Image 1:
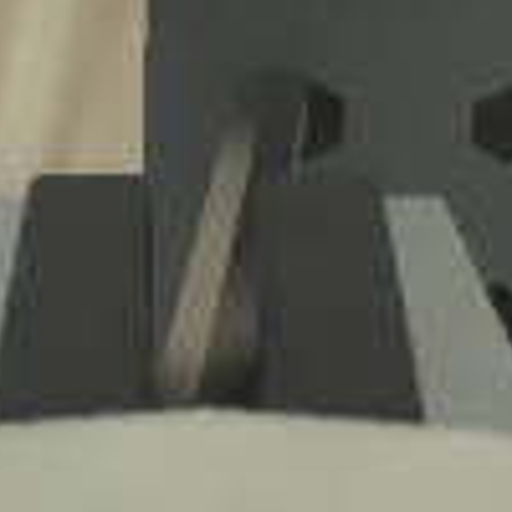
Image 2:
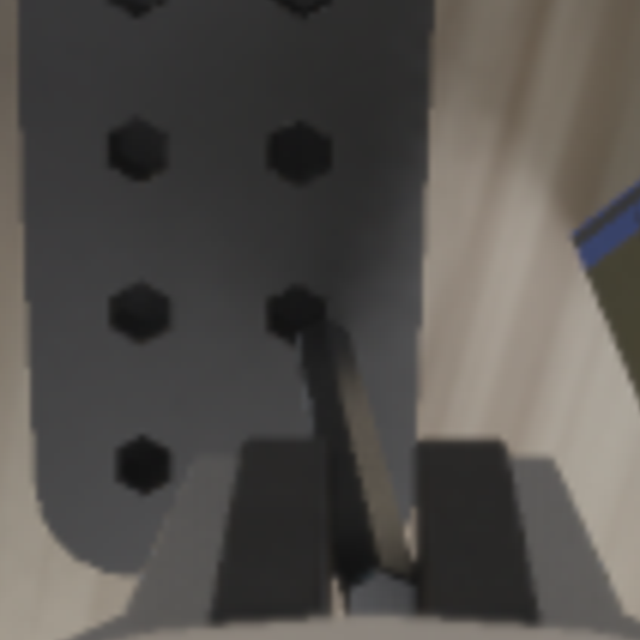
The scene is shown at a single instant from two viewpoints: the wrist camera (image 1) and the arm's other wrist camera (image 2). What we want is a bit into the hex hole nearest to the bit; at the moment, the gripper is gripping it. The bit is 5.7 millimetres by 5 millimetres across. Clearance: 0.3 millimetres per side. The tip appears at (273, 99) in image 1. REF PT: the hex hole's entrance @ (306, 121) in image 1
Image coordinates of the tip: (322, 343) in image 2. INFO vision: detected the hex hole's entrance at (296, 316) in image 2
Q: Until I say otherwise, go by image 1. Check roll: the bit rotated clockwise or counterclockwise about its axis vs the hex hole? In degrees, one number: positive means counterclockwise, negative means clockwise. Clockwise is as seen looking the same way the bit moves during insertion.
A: 2
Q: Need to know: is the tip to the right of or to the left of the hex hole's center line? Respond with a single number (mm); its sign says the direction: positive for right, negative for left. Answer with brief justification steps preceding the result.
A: Tip at (273, 99), hex hole at (306, 121)
Gap along the axis ≈ 1.6 mm
Pushed straight in, it lands at (272, 92)
Its miss has a component of 30.8 px left
Scale that way ≈ 13.56 px/mm
Offset = 30.8 / 13.56 = 2.3 mm
Answer: -2.3
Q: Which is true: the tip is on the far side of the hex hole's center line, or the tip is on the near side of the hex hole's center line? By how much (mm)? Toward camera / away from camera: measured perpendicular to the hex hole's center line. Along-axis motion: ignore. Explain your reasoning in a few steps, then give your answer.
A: Image 1: tip at (273, 99), hex hole at (306, 121)
Image 2: tip at (322, 343), hex hole at (296, 316)
Let g be the gap along the axis, d the offset away from image 1's camera, and s the offset to the right in image 1
s ≈ -2.3 mm
In image 1 it looks -1.8 mm out along the axis: 0.35 g + 0.94 d + 0.02 s = -1.8
In image 2 it looks 2.3 mm out along the axis: 0.31 g - 0.92 d + 0.25 s = 2.3
Solving: g = 1.8 mm, d = -2.5 mm
Answer: 2.5 mm to the near side
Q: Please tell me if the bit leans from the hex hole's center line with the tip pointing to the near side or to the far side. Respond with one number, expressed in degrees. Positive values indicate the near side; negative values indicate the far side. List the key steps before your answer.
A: If it were straight, the bit would be seen about 20° from end-on
It's seen about 20° from end-on
Its rear end leans 20 - 20 = 0°
Answer: 0
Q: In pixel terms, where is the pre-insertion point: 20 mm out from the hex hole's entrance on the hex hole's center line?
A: (319, 225)
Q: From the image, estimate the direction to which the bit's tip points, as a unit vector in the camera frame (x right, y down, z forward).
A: [0.10, -0.42, 0.90]
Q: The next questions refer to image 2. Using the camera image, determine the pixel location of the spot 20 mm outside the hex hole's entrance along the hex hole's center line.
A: (286, 387)
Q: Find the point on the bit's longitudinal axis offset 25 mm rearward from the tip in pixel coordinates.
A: (344, 441)
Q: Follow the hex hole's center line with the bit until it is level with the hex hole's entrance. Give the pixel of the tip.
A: (322, 338)
